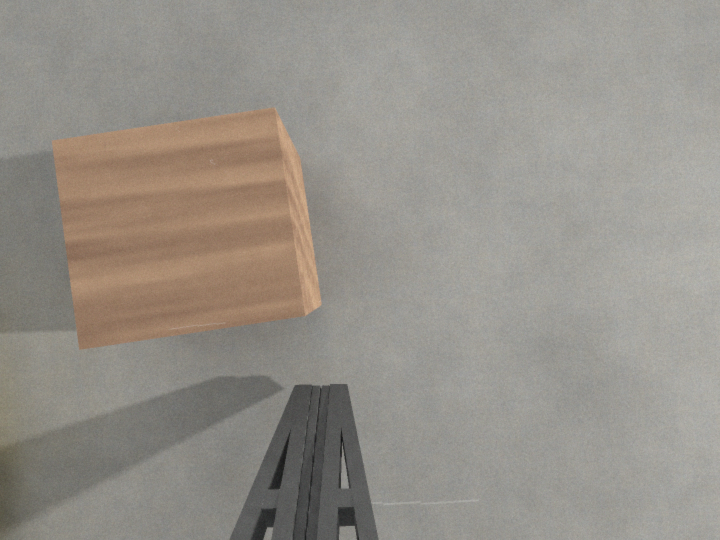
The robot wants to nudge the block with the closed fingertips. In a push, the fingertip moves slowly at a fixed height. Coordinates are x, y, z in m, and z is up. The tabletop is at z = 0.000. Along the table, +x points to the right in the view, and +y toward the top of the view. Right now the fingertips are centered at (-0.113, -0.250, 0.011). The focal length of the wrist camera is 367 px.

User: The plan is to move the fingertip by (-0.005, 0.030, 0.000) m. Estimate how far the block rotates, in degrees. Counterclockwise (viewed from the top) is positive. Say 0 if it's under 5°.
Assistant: 14

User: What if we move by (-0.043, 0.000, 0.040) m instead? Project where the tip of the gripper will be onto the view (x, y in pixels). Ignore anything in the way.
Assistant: (11, 470)

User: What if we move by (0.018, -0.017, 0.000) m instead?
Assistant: (391, 455)
